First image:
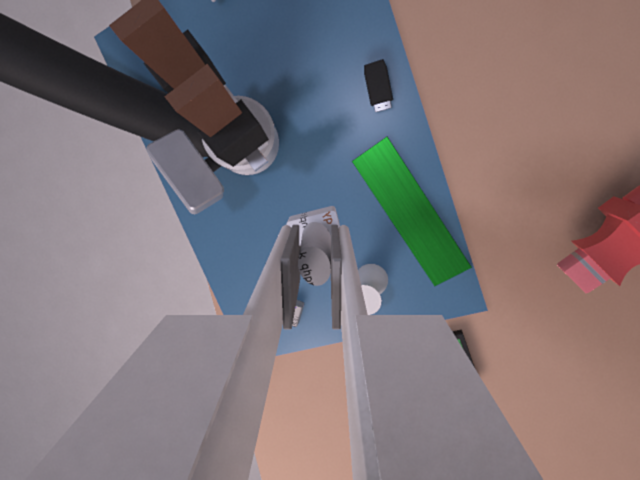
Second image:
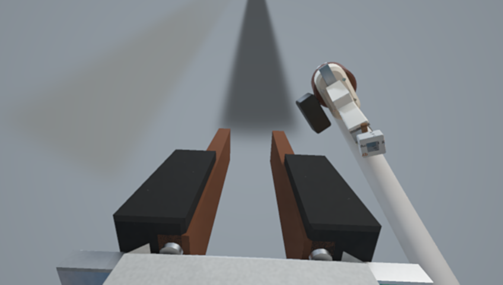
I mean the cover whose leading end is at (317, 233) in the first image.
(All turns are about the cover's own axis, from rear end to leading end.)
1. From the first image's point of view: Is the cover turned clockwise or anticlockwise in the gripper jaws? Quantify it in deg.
anticlockwise, 14°
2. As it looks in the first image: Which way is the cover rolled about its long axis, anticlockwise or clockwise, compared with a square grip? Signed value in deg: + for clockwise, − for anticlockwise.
-14
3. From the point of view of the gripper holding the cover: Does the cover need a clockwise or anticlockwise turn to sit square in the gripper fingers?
clockwise
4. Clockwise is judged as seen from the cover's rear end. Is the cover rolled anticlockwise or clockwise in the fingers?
anticlockwise
